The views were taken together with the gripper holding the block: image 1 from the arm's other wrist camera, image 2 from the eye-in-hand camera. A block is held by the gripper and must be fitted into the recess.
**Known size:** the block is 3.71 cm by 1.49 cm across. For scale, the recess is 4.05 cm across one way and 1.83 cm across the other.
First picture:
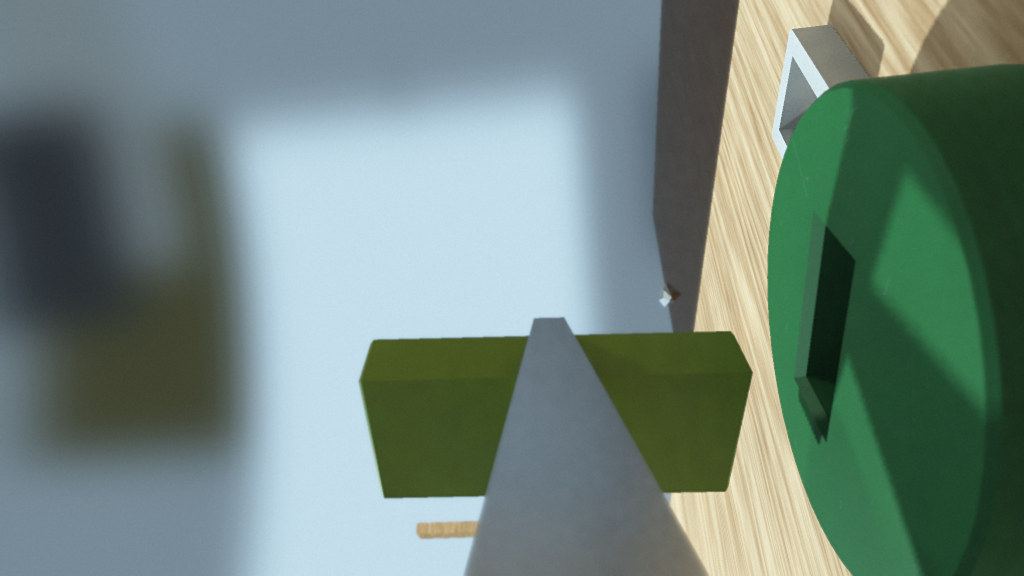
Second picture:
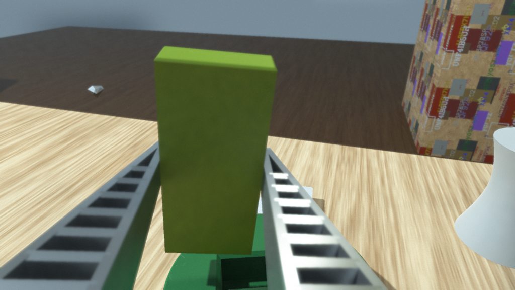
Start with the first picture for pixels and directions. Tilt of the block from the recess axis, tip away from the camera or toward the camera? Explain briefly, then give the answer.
If it were straight, the block would be seen about 79° from end-on
It's seen about 73° from end-on
Its rear end leans 79 - 73 = 6° toward the camera, so its tip points away from the camera
Answer: Away
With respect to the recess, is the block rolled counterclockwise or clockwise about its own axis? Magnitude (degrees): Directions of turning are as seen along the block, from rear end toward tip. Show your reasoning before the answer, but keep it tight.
Across its tip, its midline runs from (720, 465) to (743, 353)
Matched to the recess, that would run from (721, 467) to (742, 352)
So it's rolled about 2° clockwise
Answer: Clockwise, 2 degrees
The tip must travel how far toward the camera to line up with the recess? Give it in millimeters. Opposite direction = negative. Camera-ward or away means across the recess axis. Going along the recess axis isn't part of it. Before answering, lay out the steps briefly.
The first picture: tip at (731, 413), recess at (820, 328)
The second picture: tip at (209, 241), recess at (262, 268)
Let g be the gap along the axis, d the offset away from the first picture's camera, and s the offset downward in the first picture
s ≈ 17.6 mm
In the first picture it looks 20.9 mm out along the axis: 0.95 g + 0.32 d - 0.02 s = 20.9
In the second picture it looks -24.3 mm across the axis (right is positive): -0.72 d - 0.7 s = -24.3
Solving: g = 16.8 mm, d = 16.6 mm
Answer: 16.6
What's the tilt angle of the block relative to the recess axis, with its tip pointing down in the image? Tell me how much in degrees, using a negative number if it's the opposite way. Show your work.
Tip at (731, 413)
50 mm back along its center line: (519, 417)
If it were straight, that would be at (521, 423)
The difference has a component of 7.5 px up in the image
At about 4.22 px/mm, that's 7.5 / 4.22 = 1.8 mm
Its rear end leans asin(1.8 / 50) = 2° that way, so its tip points down in the image
Answer: 2
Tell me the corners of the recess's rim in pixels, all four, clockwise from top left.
(815, 223), (849, 265), (824, 429), (797, 376)
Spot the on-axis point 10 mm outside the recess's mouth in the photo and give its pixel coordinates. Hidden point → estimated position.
(771, 331)
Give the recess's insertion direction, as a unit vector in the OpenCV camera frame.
[0.99, -0.08, -0.12]
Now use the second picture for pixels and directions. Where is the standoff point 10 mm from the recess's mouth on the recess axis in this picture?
(263, 252)
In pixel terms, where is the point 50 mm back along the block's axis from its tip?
(214, 147)
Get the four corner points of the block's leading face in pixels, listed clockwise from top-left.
(172, 229), (248, 232), (249, 254), (167, 252)
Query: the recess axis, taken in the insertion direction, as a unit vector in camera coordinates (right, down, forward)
[-0.01, 0.89, 0.46]
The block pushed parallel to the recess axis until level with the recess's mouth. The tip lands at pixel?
(212, 268)
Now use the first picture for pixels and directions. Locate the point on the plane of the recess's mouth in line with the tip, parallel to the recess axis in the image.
(805, 409)
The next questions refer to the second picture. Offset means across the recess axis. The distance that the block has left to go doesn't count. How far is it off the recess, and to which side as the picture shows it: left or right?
24.2 mm to the left
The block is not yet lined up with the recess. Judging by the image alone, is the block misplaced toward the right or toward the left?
Toward the left
